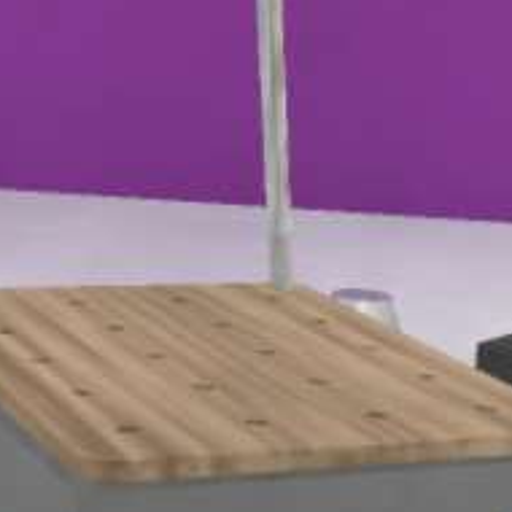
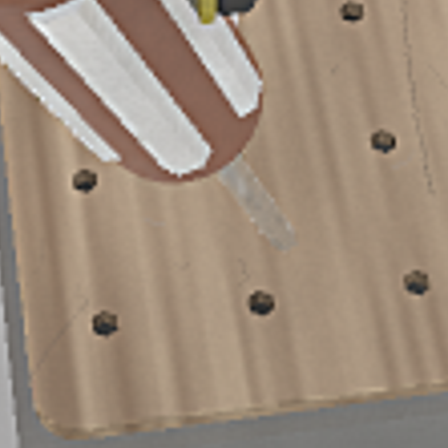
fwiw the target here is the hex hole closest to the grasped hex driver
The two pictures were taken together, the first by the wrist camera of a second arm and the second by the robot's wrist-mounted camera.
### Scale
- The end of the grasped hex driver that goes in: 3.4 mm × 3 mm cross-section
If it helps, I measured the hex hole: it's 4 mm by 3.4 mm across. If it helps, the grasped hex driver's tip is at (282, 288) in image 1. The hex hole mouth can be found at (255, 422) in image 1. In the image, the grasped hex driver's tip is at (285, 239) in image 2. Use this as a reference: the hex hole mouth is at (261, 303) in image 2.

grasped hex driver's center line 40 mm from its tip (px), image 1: (270, 39)
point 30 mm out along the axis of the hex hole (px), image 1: (266, 234)
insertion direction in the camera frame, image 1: [-0.08, 0.94, 0.32]
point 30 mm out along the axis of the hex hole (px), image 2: (264, 201)
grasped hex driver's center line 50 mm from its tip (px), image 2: (217, 150)
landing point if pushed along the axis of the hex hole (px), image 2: (281, 311)
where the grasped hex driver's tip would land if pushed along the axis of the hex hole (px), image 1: (273, 424)

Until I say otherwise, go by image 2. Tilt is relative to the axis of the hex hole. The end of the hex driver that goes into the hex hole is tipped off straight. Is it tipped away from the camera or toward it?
away

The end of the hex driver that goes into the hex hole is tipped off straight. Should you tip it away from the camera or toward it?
toward

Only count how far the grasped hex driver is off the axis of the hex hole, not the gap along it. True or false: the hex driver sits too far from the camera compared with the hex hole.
False

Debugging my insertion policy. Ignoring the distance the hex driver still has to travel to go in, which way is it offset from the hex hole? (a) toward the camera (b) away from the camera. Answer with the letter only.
a

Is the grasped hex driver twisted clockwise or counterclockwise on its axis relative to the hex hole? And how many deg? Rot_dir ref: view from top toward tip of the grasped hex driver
Unclear from this view: probably between 12 deg clockwise and 29 deg counterclockwise. I'd look again from closer, or from another side.

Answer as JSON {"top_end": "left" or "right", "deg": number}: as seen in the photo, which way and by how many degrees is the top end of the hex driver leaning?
{"top_end": "left", "deg": 9}

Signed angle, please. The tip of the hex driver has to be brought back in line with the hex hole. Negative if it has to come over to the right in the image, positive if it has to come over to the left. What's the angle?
9°

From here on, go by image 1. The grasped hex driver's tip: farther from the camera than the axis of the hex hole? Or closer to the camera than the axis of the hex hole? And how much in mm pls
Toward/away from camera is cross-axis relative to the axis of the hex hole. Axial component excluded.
closer, 0.4 mm

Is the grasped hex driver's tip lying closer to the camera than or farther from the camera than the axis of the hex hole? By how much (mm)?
closer, 0.4 mm
